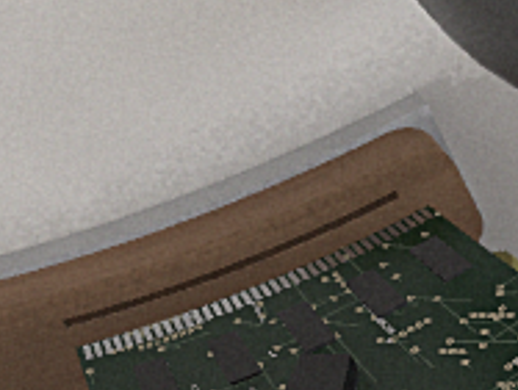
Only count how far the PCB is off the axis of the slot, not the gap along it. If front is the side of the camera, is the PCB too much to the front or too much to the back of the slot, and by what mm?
Too much to the front, 1.4 mm.

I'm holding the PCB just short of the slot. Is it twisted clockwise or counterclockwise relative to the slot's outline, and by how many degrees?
Clockwise, 10 degrees.

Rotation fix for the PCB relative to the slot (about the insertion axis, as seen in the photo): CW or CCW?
CCW

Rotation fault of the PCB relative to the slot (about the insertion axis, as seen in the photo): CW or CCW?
CW

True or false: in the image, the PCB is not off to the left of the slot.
True

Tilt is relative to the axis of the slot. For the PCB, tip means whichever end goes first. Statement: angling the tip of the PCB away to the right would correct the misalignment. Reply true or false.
true

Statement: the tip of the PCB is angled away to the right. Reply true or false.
false
